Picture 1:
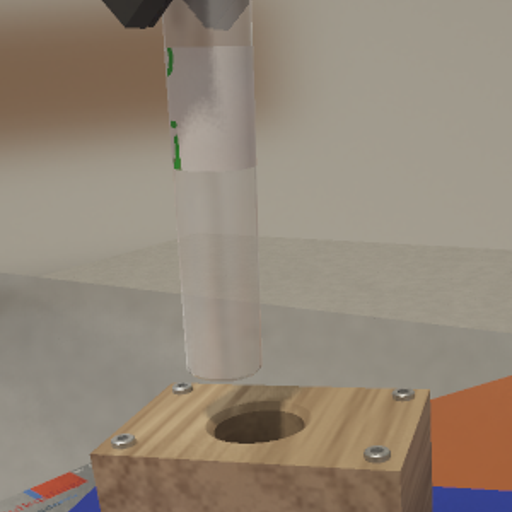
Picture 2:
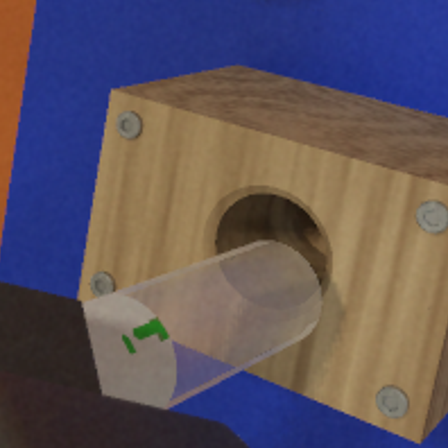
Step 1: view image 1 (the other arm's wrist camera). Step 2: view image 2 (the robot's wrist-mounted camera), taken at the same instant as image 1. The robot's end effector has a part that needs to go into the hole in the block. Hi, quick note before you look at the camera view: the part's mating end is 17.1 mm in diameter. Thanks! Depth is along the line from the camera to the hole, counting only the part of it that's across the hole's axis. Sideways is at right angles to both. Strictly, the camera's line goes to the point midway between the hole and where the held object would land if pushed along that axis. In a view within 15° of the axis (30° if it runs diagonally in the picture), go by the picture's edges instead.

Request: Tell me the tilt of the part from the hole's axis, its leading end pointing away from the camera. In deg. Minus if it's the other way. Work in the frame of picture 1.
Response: 2

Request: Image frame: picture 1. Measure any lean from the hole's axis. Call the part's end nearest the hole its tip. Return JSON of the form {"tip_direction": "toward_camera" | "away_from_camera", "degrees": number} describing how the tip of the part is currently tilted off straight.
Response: {"tip_direction": "away_from_camera", "degrees": 2}

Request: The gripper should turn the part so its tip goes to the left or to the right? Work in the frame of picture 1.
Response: So the tip goes to the right.

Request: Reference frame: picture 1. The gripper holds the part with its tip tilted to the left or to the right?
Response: The tip is tilted to the left.

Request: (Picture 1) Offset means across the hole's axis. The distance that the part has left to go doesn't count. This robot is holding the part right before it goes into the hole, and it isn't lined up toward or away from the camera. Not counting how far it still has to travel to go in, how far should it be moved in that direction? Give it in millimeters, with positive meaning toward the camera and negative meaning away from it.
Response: +4.1 mm

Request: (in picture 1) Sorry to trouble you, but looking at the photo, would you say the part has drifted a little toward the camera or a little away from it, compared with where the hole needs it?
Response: away
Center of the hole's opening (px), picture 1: (258, 421)
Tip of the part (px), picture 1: (224, 369)
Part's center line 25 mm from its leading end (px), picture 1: (219, 260)
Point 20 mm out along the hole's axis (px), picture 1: (249, 337)
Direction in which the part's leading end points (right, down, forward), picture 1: [0.02, 0.92, 0.40]
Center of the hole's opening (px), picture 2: (265, 253)
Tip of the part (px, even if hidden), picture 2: (275, 291)
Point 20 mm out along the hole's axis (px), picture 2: (215, 279)
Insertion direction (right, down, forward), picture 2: [0.61, -0.07, 0.79]
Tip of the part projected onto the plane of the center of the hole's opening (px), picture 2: (303, 274)
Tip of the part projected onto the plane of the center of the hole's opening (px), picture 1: (230, 417)

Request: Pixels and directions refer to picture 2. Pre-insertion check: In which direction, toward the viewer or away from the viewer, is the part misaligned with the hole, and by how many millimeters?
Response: Toward the viewer, 4.2 mm
